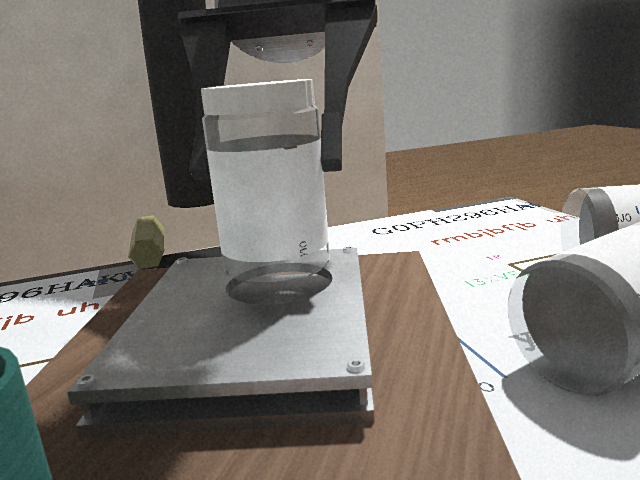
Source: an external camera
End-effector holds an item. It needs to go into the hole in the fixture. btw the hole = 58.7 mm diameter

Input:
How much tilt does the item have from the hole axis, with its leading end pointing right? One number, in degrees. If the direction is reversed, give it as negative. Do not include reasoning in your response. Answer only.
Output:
0

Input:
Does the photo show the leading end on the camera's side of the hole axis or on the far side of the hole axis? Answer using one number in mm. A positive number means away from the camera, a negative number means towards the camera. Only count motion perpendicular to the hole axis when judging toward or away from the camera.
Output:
-0.3

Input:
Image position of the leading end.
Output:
(277, 264)

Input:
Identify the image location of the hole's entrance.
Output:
(279, 281)

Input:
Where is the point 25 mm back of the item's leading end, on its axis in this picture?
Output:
(272, 220)

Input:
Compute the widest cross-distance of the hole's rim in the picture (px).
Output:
107

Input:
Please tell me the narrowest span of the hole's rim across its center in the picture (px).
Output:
40

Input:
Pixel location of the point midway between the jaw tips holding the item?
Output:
(265, 170)

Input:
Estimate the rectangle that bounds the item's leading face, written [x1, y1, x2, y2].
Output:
[228, 248, 326, 284]

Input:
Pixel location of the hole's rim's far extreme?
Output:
(277, 263)

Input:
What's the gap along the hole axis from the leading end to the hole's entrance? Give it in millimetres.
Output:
10.0 mm
